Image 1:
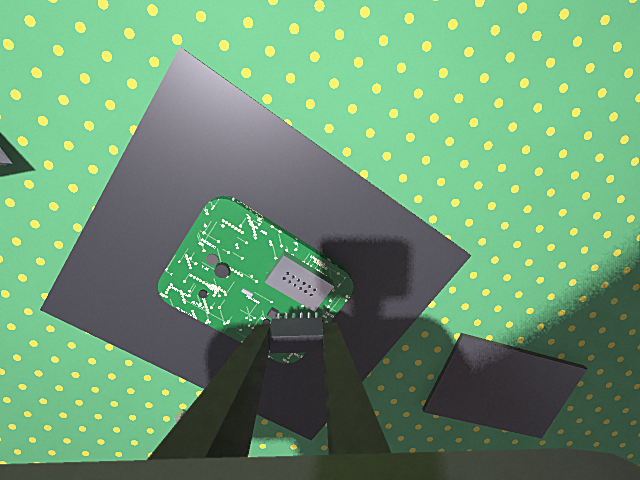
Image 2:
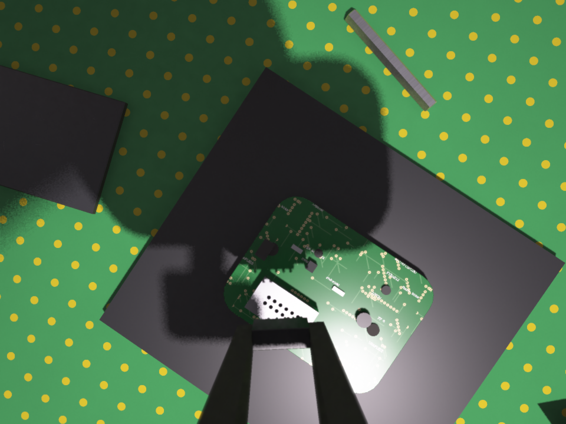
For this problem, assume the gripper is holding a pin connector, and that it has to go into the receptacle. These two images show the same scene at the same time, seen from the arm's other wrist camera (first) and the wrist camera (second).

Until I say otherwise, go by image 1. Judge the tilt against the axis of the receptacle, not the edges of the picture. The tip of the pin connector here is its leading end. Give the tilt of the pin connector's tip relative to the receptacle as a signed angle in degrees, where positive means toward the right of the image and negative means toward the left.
+2.7°

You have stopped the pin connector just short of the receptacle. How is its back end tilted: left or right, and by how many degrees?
Left, 2.7°

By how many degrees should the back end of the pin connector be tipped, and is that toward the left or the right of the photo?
2.7°, toward the right.

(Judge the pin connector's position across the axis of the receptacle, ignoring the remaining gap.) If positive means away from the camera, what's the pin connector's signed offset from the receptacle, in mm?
+2 mm

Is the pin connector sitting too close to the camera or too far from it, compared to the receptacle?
Too far

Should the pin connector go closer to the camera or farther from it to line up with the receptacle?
Closer

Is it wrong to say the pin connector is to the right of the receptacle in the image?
Yes

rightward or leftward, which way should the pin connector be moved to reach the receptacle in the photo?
rightward

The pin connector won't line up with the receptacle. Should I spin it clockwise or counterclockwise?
Spin it 36.1° clockwise.

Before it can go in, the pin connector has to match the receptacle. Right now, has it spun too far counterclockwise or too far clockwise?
counterclockwise

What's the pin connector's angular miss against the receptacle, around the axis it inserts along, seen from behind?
36.1 degrees counterclockwise
